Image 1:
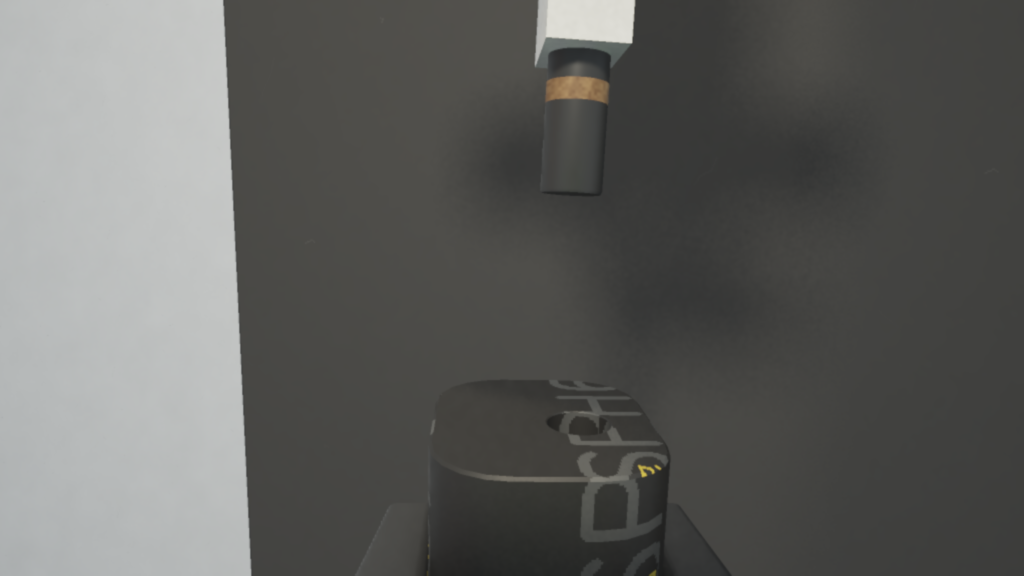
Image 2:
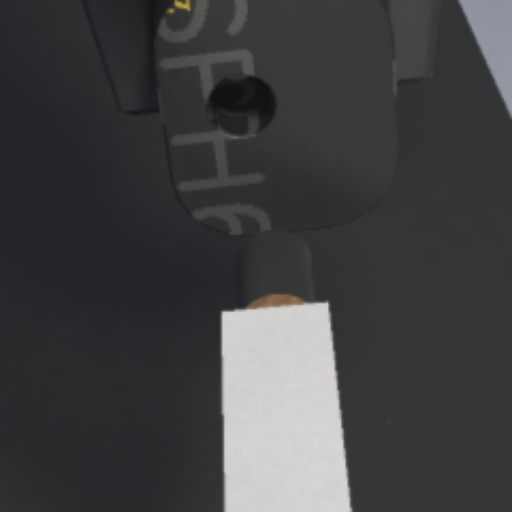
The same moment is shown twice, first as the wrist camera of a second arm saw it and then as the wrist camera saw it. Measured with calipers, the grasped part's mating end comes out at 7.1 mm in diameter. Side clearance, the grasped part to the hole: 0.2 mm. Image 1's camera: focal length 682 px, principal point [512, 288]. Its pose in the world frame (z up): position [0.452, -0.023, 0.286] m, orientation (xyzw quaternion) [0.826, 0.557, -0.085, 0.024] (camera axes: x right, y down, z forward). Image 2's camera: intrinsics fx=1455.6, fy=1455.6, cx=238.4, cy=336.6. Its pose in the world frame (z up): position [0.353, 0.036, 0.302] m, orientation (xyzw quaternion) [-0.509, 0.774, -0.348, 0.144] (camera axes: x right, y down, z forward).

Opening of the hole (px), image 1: [578, 422]
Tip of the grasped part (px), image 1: [570, 193]
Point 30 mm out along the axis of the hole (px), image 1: [590, 159]
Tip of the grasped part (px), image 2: [274, 258]
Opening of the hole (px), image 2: [241, 106]
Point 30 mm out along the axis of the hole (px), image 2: [256, 247]
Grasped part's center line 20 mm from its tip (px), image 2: [283, 400]
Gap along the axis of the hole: 26.1 mm
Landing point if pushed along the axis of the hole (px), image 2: [258, 136]
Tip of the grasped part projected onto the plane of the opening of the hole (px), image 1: [561, 411]
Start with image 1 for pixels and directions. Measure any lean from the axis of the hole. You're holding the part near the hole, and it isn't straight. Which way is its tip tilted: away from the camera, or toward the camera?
toward
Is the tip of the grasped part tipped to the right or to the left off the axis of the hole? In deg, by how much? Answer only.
1 degree left
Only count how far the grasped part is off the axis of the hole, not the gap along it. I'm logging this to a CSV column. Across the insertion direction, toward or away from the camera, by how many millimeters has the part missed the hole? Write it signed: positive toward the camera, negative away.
-3.5
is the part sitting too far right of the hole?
no
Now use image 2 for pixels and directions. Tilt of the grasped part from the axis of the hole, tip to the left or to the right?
Right
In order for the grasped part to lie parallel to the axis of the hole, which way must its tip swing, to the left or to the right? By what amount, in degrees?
2 degrees left
